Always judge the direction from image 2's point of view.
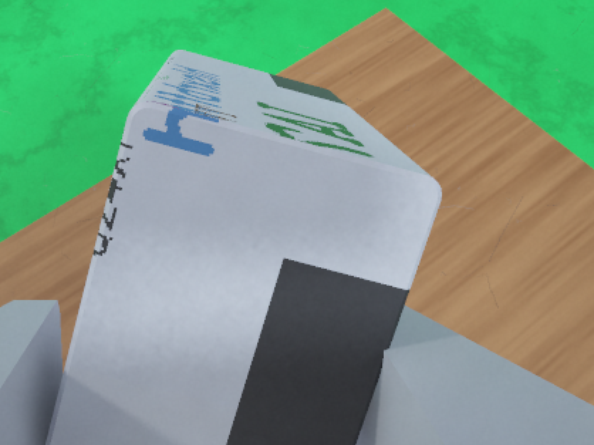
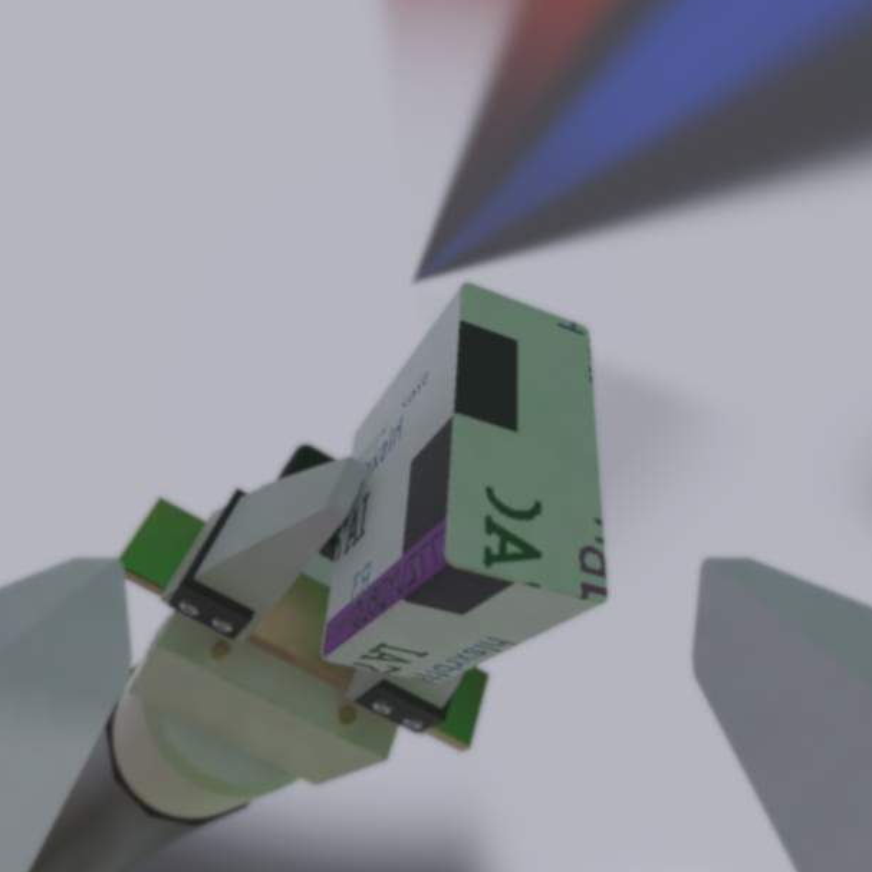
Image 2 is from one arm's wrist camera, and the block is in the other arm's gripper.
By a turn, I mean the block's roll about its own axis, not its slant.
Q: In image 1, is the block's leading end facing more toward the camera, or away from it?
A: away
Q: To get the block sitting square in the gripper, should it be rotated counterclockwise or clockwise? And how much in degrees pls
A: 15° clockwise
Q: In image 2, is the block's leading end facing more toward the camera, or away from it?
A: toward
